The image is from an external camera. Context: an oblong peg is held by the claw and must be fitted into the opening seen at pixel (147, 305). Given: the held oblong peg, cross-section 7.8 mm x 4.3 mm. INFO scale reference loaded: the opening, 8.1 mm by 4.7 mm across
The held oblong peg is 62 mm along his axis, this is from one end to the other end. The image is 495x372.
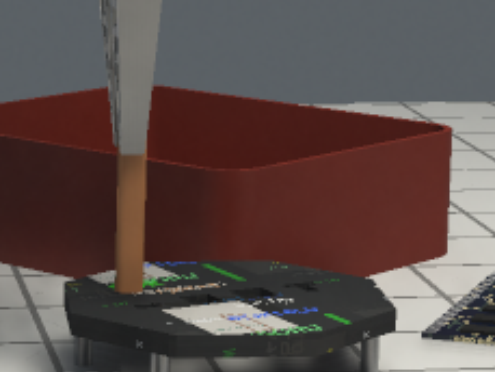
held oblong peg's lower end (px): (128, 291)
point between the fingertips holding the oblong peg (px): (129, 149)
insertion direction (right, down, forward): [-0.01, 0.97, 0.26]
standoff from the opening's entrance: 1.6 mm
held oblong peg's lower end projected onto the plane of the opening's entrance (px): (128, 297)
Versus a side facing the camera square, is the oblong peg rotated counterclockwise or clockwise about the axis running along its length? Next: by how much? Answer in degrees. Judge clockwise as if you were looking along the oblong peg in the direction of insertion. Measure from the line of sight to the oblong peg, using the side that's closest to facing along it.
Hard to tell from this view: probably between 2 degrees clockwise and 34 degrees counterclockwise. I'd look again from closer, or from another side.
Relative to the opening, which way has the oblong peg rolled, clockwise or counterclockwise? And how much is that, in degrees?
Can't tell exactly from this view: somewhere between 30 degrees clockwise and 6 degrees counterclockwise. A closer look or another angle would help.
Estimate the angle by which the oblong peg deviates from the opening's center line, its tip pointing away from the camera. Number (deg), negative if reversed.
-5
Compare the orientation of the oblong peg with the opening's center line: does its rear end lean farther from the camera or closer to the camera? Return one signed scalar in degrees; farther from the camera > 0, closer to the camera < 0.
+5
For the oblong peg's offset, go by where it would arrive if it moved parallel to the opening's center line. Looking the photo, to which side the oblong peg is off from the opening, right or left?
Left
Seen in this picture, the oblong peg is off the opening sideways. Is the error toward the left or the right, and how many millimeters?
Toward the left, 5.0 mm
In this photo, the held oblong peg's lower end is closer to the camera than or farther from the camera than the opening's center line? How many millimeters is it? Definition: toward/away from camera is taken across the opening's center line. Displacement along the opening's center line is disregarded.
Unclear from this view: somewhere between 5.0 mm farther and 15.0 mm farther. I'd look again from closer, or from another side.
